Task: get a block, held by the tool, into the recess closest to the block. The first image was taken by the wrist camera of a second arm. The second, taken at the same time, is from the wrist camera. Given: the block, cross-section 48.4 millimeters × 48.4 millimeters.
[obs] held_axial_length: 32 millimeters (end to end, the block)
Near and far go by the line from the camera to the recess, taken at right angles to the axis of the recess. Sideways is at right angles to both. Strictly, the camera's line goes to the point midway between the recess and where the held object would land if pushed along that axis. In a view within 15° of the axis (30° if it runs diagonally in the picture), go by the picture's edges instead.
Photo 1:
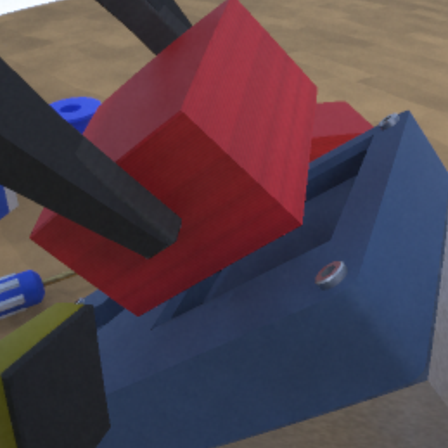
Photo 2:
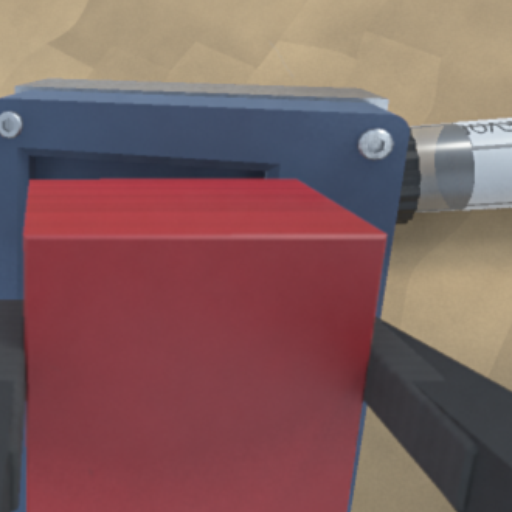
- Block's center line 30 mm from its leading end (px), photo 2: (192, 390)
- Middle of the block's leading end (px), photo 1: (229, 198)
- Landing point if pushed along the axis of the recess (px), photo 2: (162, 278)
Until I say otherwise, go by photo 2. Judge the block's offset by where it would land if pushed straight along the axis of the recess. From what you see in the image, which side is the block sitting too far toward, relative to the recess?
The right
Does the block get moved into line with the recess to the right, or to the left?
left
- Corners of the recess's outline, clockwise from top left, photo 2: (26, 157), (268, 173), (245, 399), (25, 363)
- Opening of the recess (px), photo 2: (135, 277)
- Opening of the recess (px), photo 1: (266, 226)
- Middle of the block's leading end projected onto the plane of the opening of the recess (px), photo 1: (260, 237)
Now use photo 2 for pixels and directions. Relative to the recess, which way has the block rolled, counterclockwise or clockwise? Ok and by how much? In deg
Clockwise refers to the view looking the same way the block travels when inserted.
Counterclockwise, 0.8 degrees
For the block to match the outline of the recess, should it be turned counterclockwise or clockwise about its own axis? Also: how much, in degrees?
Clockwise, 0.8 degrees
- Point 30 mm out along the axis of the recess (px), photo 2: (110, 342)
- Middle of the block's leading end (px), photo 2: (156, 301)
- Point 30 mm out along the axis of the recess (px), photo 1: (190, 127)
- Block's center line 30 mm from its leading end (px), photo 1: (134, 112)
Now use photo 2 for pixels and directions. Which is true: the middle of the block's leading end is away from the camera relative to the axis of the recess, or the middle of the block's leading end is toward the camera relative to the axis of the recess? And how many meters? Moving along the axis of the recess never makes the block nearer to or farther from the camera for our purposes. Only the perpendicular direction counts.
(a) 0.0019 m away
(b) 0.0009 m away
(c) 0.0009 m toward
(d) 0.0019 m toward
d
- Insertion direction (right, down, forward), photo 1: [0.54, 0.73, 0.41]
